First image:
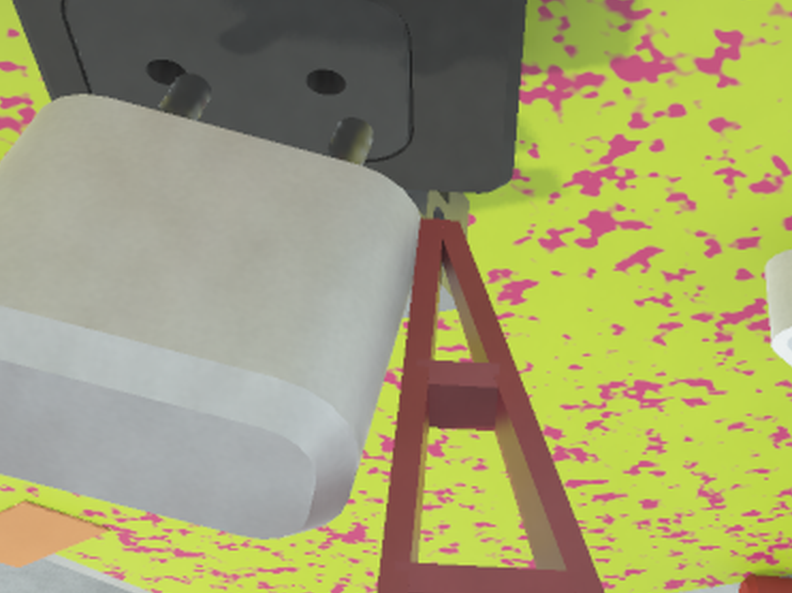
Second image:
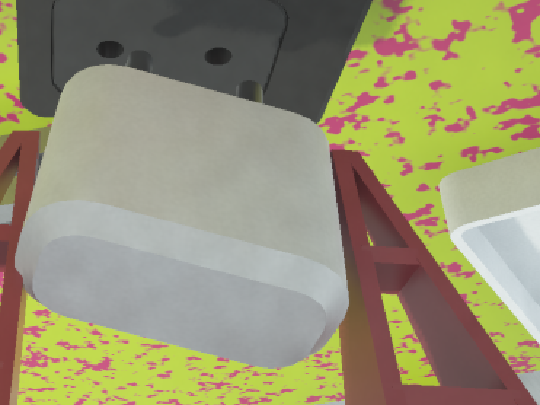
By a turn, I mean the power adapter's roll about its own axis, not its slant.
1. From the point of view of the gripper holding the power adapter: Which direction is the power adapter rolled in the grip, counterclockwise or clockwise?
Clockwise

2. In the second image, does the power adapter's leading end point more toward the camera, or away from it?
Away
